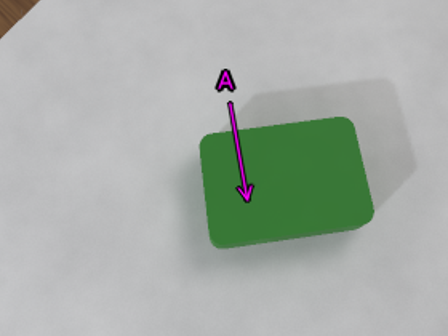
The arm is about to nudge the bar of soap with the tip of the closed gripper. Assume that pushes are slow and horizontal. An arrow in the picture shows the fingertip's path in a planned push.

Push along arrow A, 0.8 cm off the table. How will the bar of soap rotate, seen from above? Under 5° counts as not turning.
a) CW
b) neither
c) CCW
c
